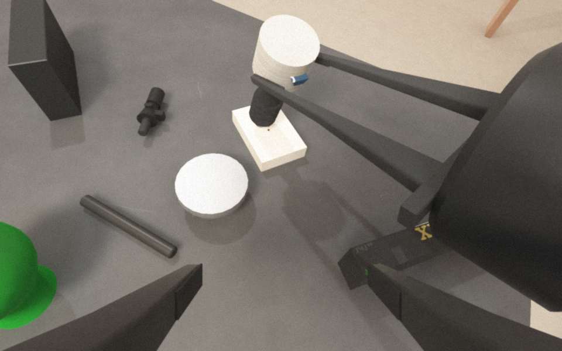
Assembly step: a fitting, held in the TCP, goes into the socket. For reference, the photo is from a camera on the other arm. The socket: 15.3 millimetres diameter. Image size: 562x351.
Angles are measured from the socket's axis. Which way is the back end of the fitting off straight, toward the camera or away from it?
Toward the camera, by 15°.
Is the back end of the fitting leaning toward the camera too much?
Yes
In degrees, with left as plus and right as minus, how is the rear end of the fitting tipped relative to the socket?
-8°
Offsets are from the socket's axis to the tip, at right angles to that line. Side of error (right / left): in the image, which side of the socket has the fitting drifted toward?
Left
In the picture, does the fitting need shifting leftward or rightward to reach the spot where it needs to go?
It needs shifting rightward.
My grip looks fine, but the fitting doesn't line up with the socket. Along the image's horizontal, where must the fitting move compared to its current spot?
To the right of it.
